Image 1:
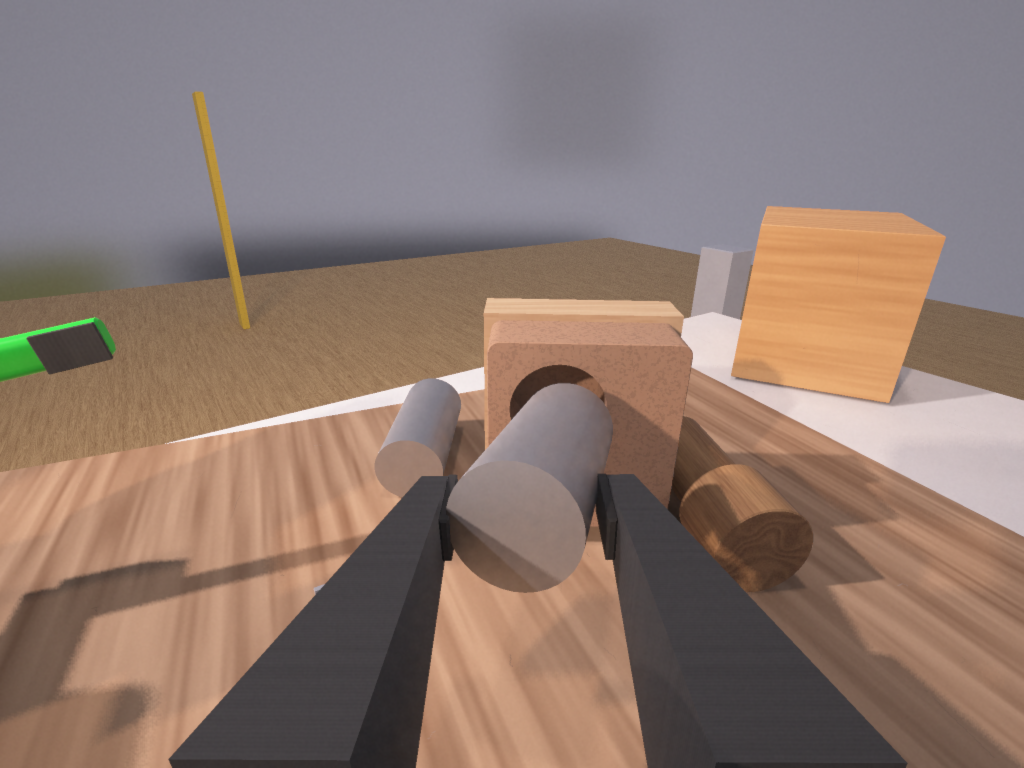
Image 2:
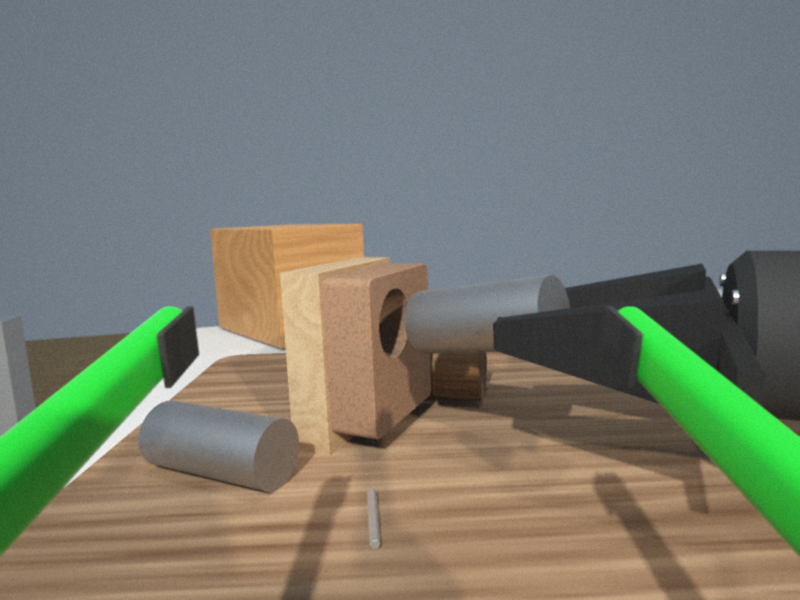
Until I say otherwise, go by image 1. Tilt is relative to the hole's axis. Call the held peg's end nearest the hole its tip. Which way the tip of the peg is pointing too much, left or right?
It points too much to the right.
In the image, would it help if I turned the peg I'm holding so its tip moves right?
No
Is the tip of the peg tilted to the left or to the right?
The tip is tilted to the right.
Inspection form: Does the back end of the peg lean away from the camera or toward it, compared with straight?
The back end leans 12.1° toward the camera.
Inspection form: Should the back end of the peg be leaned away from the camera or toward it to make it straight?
The back end should be leaned 12.1° away from the camera.
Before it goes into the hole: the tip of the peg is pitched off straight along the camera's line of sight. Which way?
Away from the lens
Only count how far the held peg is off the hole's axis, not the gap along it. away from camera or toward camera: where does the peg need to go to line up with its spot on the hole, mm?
away from camera, 0.6 mm
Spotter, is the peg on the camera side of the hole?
Yes
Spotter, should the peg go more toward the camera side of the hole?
No
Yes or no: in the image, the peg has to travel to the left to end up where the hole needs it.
Yes
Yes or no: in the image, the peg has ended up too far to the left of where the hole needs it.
No
